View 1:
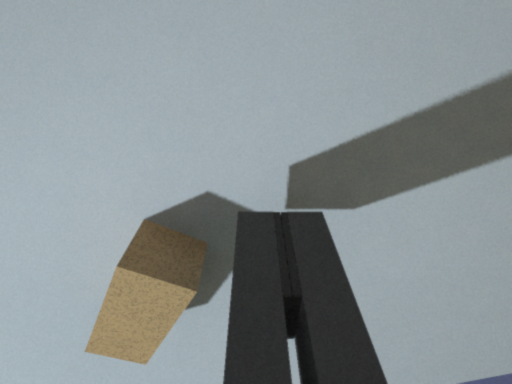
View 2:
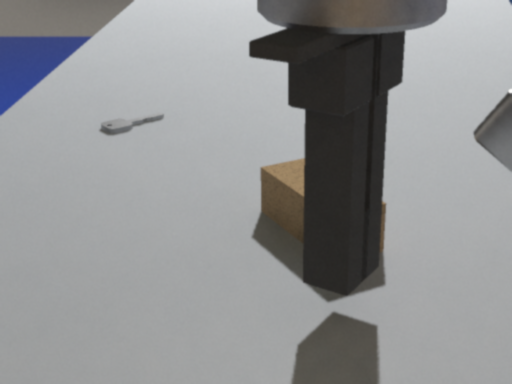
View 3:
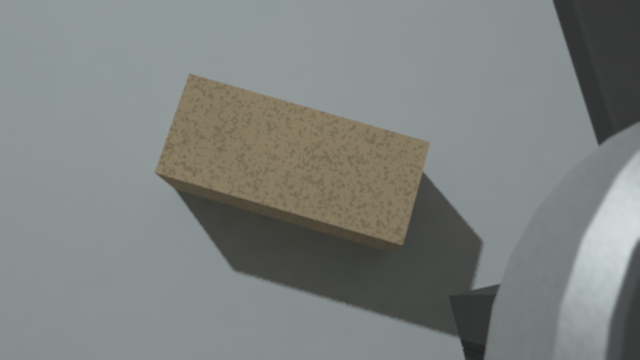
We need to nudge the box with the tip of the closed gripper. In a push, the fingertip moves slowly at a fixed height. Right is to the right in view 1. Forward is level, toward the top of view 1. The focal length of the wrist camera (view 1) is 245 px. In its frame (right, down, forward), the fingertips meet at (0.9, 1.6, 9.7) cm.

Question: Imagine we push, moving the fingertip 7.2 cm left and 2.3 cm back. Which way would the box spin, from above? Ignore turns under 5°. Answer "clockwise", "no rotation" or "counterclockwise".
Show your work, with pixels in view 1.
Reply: The push goes from (278, 233) to (115, 271).
In view 1, it goes mostly left.
The center of mass is at (145, 298). Projected to the push's height, it's at (142, 304).
The push's line passes above the center of mass.
Pushing left, above the center of mass, turns it counterclockwise.
Answer: counterclockwise

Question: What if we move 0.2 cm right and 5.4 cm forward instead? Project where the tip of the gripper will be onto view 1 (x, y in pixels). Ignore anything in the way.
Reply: (296, 89)

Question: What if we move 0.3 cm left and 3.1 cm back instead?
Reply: (269, 282)

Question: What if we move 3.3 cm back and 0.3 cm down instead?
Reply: (274, 280)

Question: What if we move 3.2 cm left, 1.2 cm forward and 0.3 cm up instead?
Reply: (192, 214)
